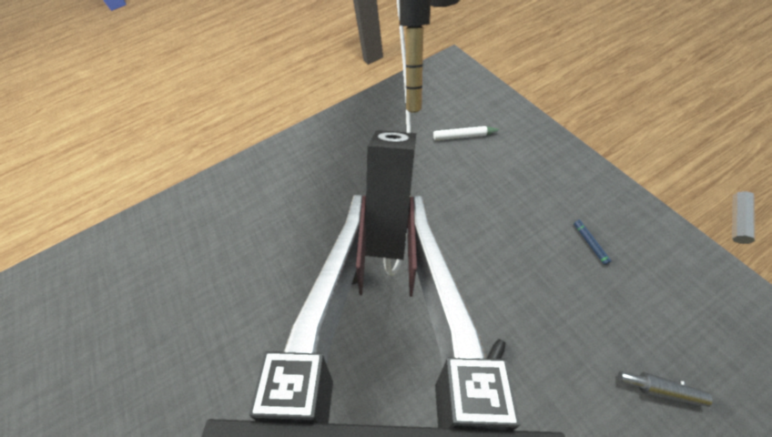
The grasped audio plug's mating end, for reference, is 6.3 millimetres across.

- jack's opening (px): (393, 136)
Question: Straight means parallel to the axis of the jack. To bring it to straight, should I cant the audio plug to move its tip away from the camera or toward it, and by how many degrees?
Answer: Tip toward the camera, 5°
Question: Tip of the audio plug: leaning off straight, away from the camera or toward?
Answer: Away
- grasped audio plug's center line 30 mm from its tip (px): (414, 24)
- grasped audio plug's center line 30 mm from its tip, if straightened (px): (421, 24)
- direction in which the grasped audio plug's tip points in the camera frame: [0.05, 0.83, 0.56]
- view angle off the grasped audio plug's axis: 74°
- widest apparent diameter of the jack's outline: 17 px
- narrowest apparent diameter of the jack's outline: 5 px
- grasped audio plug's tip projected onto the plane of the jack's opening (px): (411, 137)
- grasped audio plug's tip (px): (413, 111)
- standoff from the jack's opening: 10.7 mm
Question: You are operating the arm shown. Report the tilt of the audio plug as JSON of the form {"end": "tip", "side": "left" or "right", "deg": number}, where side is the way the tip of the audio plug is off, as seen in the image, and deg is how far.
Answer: {"end": "tip", "side": "right", "deg": 5}
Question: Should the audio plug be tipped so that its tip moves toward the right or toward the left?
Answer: Its tip should move toward the left.
